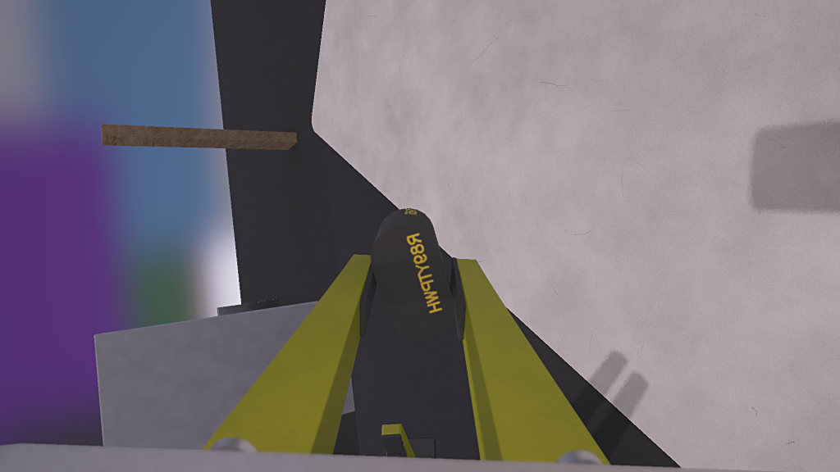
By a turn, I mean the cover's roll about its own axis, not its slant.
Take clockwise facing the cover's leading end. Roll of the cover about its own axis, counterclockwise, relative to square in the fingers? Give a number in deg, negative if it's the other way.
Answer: -19
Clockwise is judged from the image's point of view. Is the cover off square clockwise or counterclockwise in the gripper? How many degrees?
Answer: Counterclockwise, 19°
